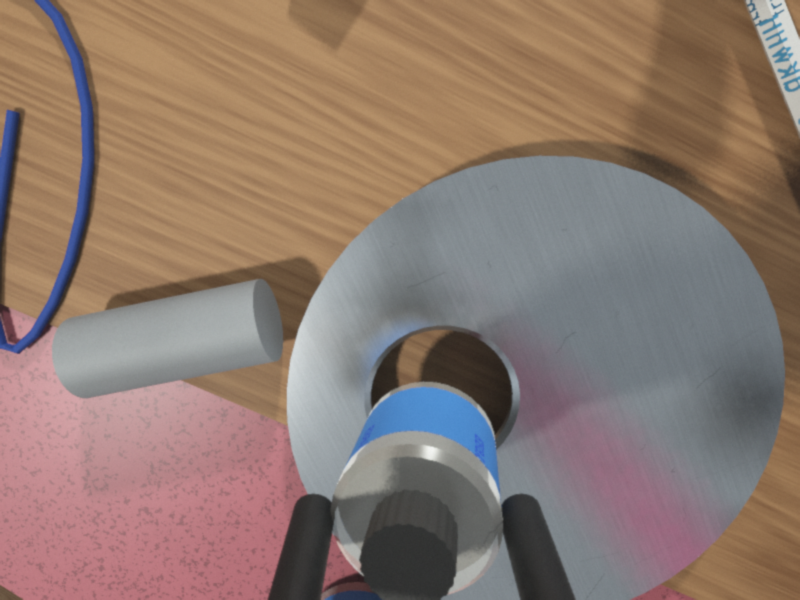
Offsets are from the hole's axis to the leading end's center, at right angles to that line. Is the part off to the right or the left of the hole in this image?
The left

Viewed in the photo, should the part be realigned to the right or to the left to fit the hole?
Right

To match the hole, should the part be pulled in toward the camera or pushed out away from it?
Pulled in

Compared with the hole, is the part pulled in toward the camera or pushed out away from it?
Pushed out

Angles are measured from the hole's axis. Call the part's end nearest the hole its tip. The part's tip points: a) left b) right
b

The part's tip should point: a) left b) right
a
